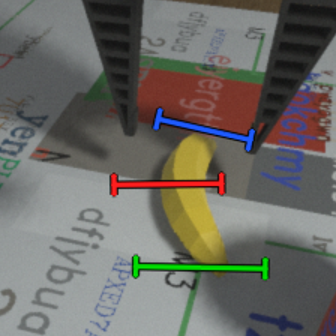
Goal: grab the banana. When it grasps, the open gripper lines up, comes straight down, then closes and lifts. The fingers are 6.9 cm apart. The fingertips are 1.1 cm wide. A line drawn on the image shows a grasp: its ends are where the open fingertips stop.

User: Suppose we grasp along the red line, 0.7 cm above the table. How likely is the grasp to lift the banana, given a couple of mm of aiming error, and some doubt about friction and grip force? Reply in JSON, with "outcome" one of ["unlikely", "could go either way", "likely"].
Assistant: {"outcome": "likely"}
